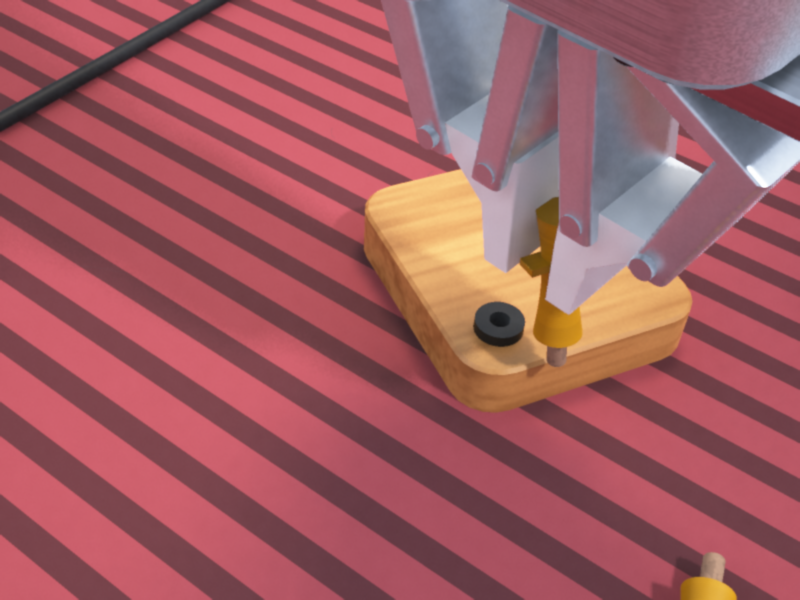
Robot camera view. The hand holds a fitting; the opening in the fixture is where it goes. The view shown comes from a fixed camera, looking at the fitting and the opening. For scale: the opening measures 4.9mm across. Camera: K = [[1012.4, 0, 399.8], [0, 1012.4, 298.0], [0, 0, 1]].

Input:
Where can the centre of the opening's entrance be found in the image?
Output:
(499, 319)
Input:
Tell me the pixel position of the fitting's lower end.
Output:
(556, 360)
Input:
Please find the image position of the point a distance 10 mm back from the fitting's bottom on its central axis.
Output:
(557, 325)
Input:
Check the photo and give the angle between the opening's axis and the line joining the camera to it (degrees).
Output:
45
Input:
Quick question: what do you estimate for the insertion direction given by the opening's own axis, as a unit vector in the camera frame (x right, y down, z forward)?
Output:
[-0.05, 0.71, 0.70]
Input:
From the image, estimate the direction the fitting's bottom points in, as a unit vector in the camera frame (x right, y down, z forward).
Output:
[0.06, 0.78, 0.62]
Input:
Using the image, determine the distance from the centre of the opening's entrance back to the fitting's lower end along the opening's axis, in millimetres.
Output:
1.0
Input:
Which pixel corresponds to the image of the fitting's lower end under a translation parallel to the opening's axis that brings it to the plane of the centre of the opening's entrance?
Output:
(555, 363)
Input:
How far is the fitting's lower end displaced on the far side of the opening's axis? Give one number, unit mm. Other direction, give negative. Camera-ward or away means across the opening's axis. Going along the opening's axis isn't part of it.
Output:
-10.2
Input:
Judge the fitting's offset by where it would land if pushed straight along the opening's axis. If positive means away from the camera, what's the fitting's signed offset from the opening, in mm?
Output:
-10.2 mm
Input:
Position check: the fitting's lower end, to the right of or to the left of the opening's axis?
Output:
right
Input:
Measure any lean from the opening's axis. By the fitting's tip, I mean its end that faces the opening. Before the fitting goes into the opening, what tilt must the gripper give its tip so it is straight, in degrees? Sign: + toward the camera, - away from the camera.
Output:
-5°
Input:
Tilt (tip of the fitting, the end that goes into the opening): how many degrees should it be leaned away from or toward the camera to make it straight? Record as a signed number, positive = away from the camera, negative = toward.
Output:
5°
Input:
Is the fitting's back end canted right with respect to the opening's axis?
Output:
no
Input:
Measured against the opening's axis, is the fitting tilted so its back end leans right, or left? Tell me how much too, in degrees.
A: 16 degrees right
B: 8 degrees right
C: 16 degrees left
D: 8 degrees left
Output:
D
